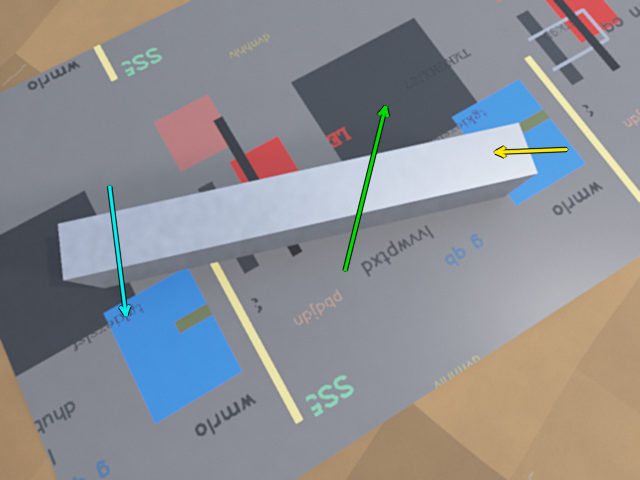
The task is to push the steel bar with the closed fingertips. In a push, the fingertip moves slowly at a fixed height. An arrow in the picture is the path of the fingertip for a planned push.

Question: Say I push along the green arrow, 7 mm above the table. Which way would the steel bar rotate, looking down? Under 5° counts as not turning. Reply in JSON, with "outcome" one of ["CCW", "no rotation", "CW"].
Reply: {"outcome": "CCW"}

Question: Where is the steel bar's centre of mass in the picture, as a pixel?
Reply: [302, 209]
